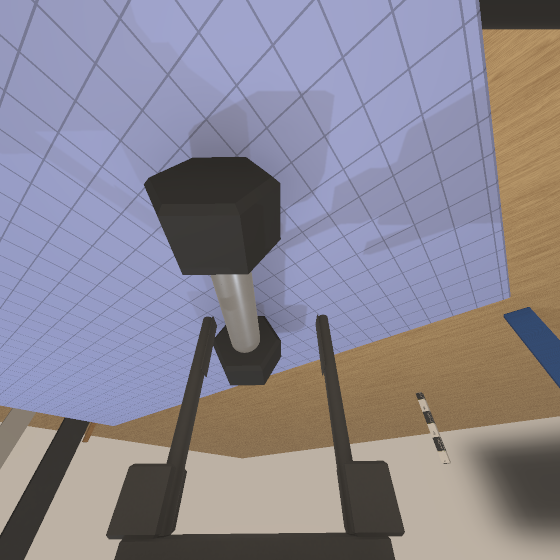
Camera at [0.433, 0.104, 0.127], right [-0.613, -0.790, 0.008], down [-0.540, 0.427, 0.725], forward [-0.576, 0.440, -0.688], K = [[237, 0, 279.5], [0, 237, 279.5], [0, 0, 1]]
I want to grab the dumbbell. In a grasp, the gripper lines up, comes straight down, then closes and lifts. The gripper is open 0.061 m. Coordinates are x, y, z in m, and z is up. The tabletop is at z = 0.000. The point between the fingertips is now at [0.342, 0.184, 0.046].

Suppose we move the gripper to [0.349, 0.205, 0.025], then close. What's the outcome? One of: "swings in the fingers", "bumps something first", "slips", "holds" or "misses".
holds

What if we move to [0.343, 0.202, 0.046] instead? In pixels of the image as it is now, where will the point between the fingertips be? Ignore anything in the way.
[243, 329]
